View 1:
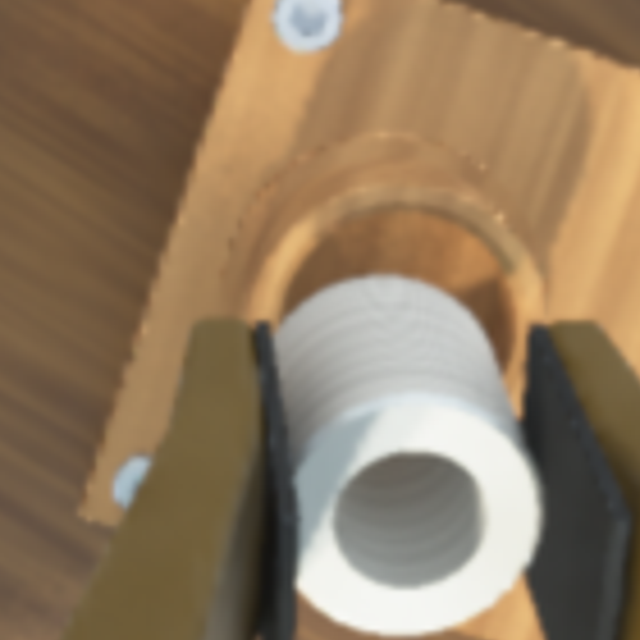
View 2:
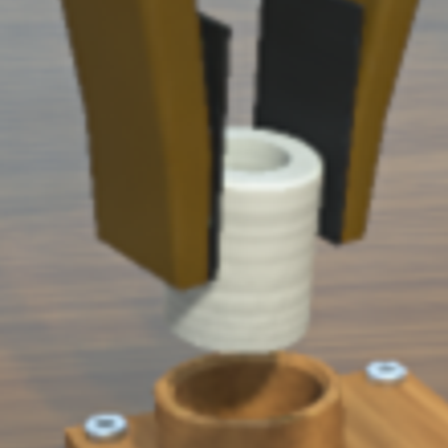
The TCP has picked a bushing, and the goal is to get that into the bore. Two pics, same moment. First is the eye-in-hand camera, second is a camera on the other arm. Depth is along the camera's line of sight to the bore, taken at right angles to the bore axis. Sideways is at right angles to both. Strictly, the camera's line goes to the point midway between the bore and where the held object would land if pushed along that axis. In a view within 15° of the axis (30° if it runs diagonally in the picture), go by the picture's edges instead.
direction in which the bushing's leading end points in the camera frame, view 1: [0.00, -0.44, 0.90]
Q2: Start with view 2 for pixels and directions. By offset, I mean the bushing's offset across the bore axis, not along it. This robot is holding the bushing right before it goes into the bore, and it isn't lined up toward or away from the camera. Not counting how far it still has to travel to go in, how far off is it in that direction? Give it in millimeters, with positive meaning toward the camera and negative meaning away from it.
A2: +3.5 mm
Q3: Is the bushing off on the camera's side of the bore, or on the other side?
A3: the camera's side
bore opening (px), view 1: (399, 332)
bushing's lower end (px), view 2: (236, 317)
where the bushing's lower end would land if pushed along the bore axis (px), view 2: (240, 394)
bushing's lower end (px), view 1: (377, 388)
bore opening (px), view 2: (248, 384)
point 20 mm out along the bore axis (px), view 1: (426, 391)
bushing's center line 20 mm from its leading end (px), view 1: (403, 492)
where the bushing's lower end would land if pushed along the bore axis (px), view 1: (364, 352)
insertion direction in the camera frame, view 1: [0.01, -0.30, 0.95]
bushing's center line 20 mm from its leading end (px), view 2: (244, 187)
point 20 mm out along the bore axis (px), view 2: (243, 257)
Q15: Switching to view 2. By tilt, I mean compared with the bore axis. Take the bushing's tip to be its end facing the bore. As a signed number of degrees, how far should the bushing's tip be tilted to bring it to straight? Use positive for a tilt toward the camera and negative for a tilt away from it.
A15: +6°
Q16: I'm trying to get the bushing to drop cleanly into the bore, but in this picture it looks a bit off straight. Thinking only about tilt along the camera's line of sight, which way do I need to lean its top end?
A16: Away from the camera
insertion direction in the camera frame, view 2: [-0.02, 0.89, 0.46]
